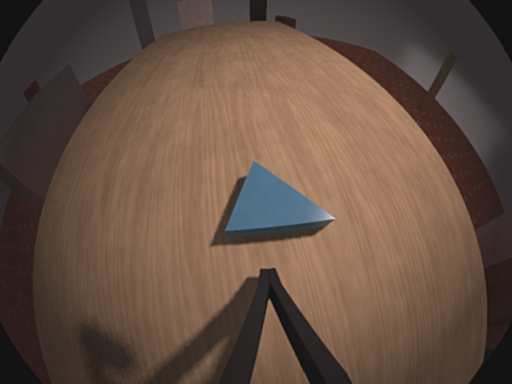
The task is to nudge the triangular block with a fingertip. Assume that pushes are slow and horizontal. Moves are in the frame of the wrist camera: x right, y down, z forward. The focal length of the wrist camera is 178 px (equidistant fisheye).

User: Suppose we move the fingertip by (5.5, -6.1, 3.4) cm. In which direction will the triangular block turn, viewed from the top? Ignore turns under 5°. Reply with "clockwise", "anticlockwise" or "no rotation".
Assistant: anticlockwise

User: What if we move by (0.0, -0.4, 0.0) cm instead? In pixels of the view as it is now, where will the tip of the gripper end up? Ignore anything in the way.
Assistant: (267, 272)

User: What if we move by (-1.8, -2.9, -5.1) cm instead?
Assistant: (233, 271)

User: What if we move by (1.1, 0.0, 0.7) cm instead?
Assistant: (280, 272)
